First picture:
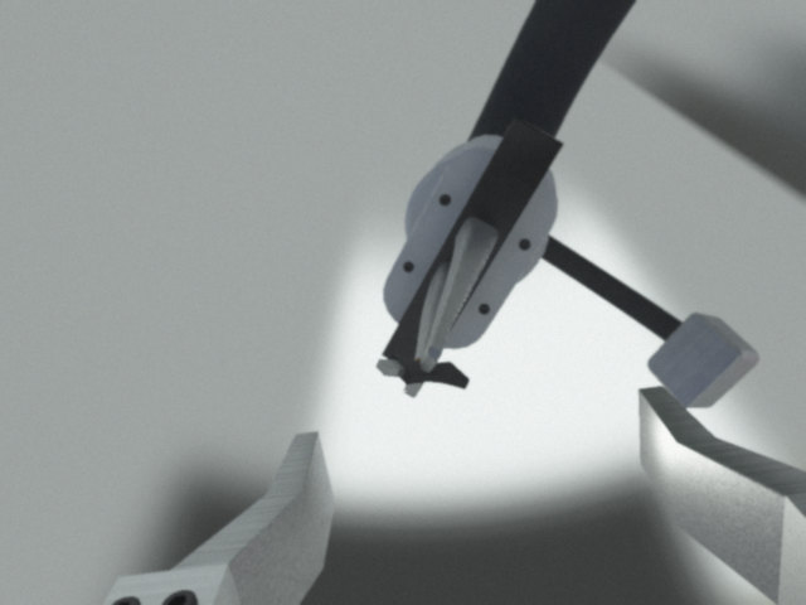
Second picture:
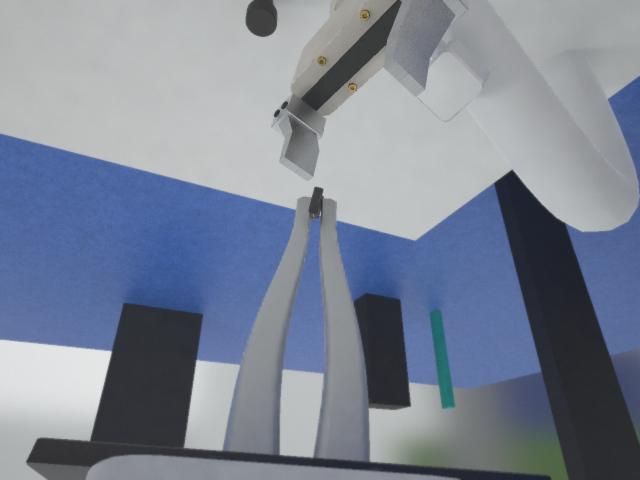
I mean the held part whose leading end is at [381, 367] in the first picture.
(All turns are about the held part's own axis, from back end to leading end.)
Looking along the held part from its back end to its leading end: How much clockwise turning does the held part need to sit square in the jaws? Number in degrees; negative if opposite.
-10
